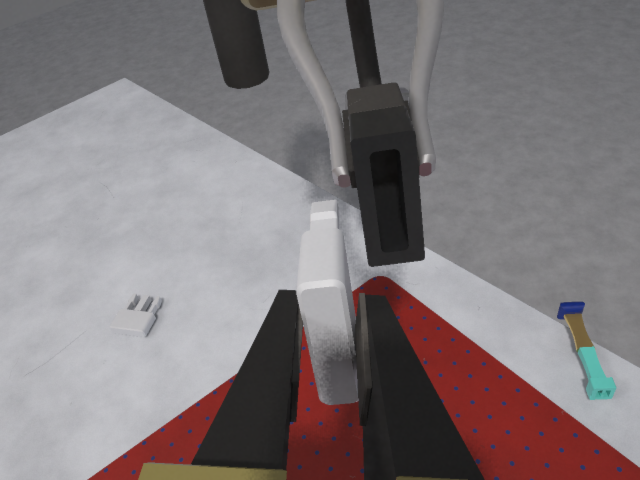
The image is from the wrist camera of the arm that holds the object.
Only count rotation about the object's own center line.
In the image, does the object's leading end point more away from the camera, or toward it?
away
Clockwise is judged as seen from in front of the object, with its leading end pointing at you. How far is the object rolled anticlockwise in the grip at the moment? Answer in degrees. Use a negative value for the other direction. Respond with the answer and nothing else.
-12
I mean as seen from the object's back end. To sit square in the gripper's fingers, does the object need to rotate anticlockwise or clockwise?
clockwise
